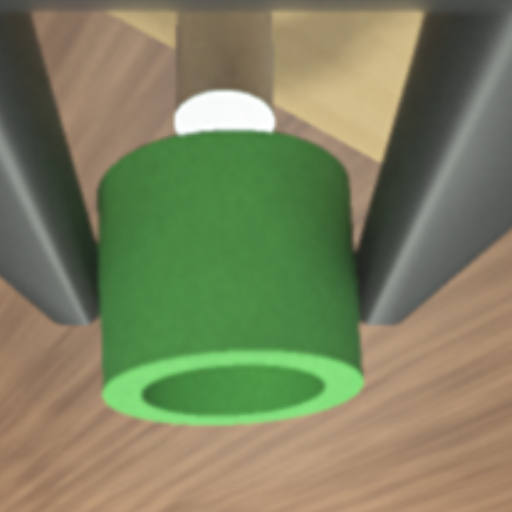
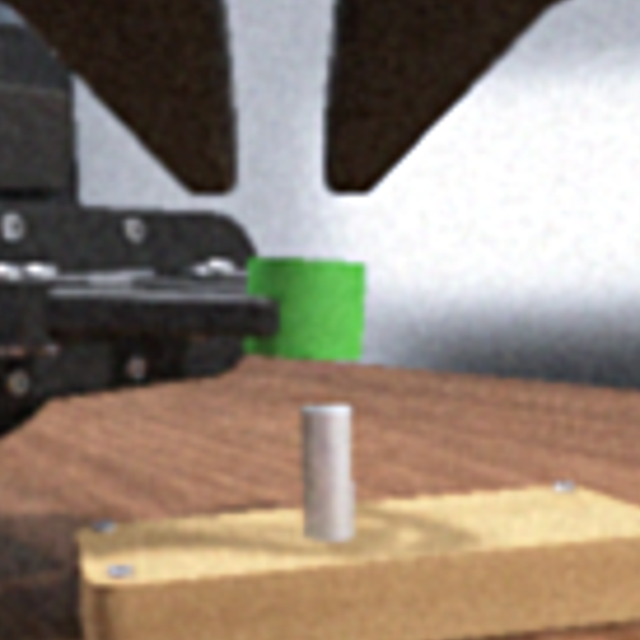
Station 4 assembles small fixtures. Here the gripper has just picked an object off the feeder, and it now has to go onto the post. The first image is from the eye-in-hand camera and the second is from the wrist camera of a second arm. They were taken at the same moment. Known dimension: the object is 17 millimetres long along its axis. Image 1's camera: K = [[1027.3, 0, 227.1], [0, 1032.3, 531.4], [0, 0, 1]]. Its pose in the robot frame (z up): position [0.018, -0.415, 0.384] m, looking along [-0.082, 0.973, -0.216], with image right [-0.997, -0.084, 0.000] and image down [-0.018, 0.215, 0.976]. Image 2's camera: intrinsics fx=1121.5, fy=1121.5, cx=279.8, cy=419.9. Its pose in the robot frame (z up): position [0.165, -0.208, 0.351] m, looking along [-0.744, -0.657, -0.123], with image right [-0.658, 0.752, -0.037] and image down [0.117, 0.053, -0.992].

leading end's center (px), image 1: (223, 192)
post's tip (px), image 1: (224, 123)
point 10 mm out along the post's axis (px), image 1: (224, 225)
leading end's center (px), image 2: (302, 355)
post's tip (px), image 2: (324, 408)
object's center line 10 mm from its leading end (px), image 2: (306, 299)
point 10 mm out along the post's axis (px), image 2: (322, 352)
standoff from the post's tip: 9 mm
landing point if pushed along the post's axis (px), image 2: (304, 407)
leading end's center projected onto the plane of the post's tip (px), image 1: (223, 92)
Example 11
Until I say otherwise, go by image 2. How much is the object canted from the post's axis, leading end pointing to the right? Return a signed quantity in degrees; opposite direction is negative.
-5.2
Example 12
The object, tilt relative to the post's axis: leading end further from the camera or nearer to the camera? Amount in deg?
0.2° further
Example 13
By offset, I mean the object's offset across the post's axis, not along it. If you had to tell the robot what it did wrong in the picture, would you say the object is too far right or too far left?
I'd say it's too far left.
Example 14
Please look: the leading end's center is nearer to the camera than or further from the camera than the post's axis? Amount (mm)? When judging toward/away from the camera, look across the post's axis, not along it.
2 mm further
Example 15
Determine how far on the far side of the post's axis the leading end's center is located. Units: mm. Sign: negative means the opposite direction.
+2
